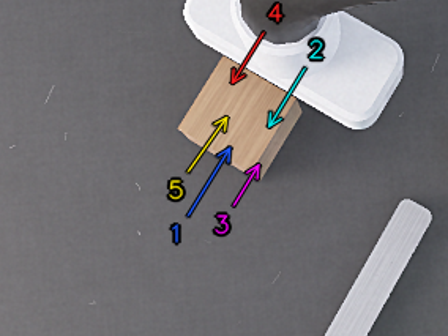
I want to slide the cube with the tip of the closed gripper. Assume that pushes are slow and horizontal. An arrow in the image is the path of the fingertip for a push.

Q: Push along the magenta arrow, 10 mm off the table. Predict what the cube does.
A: It slides, and turns counterclockwise by about 5° (seen from above).
